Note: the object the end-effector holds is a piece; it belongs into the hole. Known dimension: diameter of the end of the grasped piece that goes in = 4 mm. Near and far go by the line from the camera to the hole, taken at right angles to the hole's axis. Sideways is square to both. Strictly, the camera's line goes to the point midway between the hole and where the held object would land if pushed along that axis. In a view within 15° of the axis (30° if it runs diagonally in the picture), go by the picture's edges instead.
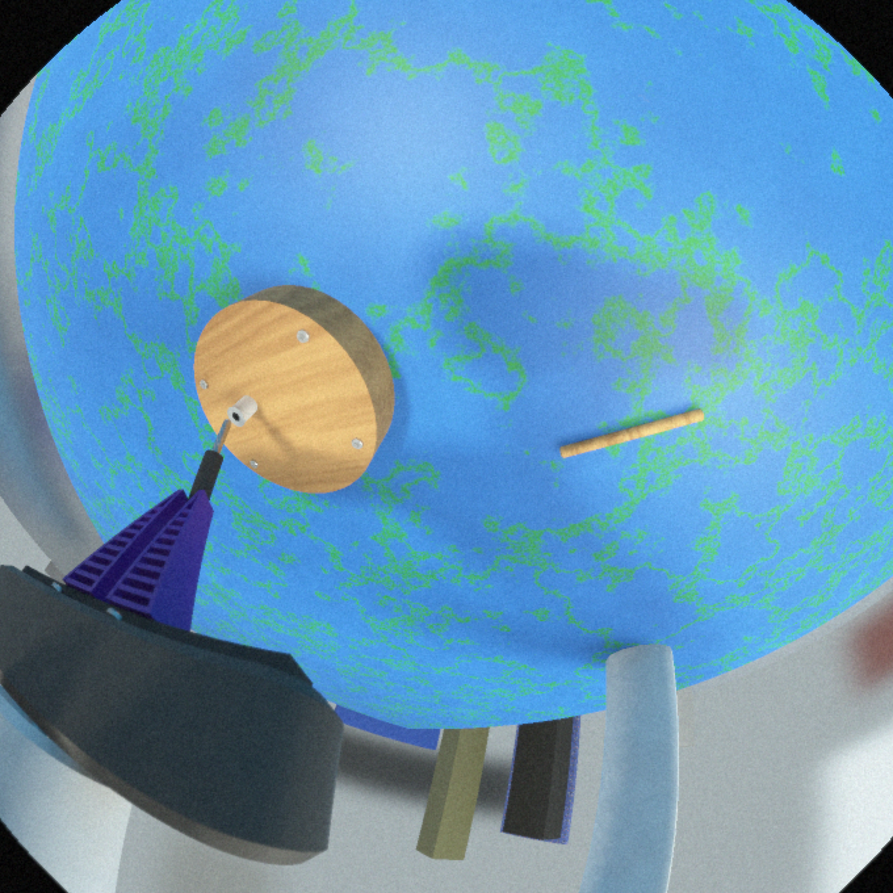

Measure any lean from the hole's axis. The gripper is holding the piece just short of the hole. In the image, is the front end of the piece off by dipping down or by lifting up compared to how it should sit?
up
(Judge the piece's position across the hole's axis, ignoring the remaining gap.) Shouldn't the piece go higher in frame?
No
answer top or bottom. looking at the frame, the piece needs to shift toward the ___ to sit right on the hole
bottom
